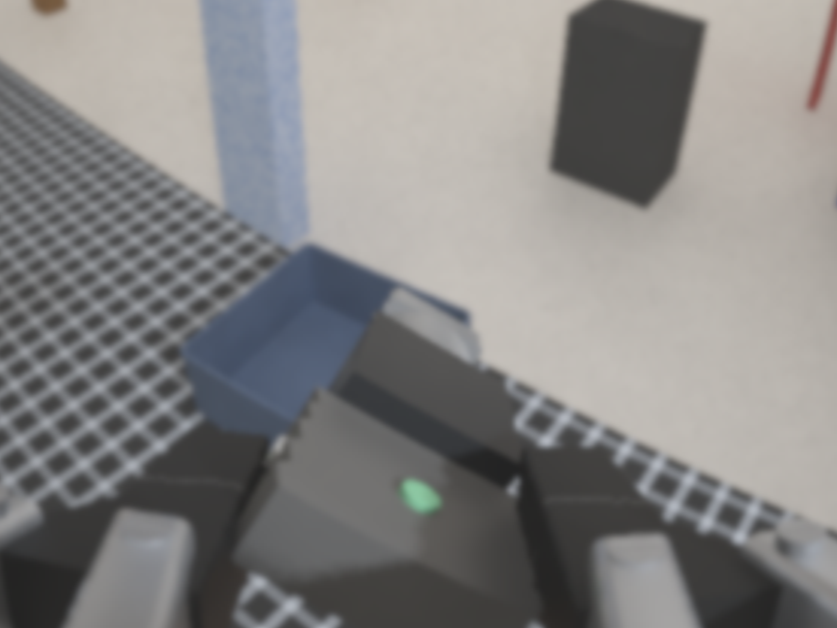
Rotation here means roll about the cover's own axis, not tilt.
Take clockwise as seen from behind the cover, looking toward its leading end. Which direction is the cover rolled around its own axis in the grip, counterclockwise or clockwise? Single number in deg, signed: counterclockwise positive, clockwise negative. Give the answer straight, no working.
-28
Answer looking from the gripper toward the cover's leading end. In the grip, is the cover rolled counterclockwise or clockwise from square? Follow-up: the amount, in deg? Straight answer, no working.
clockwise, 28 degrees
